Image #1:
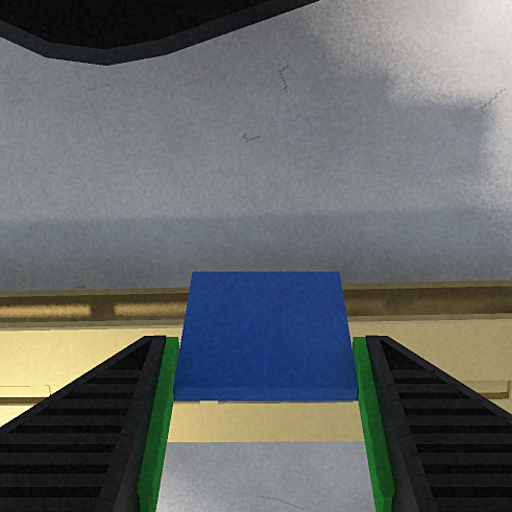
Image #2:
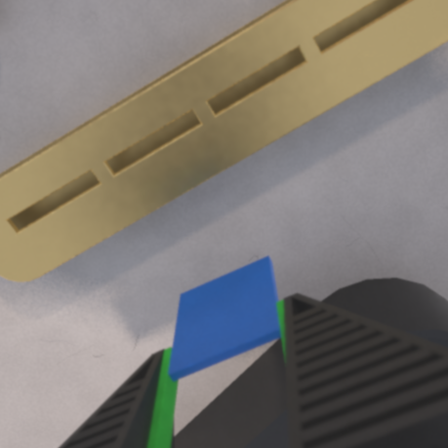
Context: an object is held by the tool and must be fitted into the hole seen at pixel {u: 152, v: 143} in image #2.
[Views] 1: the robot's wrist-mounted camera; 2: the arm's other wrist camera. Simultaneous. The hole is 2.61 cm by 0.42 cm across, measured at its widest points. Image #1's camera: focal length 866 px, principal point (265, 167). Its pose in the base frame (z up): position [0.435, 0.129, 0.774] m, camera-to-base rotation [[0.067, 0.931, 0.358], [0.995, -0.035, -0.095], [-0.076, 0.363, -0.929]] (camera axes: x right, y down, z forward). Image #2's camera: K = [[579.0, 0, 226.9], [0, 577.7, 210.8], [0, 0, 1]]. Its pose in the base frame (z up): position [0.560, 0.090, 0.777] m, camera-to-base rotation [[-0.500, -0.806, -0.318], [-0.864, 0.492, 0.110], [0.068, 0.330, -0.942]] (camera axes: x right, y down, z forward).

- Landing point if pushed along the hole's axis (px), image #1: (272, 232)

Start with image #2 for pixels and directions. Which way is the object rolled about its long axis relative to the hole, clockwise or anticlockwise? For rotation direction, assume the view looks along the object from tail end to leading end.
Clockwise

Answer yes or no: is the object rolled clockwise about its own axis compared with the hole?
Yes

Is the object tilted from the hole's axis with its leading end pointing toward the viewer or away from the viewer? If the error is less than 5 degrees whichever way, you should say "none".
none

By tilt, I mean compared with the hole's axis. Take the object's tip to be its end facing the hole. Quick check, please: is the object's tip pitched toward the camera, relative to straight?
Yes
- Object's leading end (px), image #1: (265, 276)
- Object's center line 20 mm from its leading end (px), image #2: (225, 322)
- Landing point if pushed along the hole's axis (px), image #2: (221, 251)
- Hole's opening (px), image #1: (284, 393)
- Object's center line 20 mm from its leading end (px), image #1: (265, 344)

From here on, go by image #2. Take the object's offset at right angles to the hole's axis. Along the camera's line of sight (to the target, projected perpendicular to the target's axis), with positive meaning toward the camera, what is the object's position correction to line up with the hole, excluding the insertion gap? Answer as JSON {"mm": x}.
{"mm": 30}

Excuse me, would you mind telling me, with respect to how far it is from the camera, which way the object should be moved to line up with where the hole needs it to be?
Nearer the camera
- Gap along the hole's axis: 17 mm
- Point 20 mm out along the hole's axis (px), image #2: (147, 163)
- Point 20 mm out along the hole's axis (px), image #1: (277, 462)
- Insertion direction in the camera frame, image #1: [0.08, -0.36, 0.93]

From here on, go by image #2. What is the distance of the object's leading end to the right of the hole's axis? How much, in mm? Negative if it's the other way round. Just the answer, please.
18

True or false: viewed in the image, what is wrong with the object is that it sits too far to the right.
True

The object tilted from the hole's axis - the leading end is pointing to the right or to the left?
Right

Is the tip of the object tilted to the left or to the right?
The tip is tilted to the right.
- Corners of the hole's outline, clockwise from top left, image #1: (217, 384), (350, 383), (351, 401), (219, 402)
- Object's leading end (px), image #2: (225, 277)

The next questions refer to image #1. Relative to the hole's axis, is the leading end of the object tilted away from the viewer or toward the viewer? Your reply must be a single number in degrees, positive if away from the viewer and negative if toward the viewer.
0
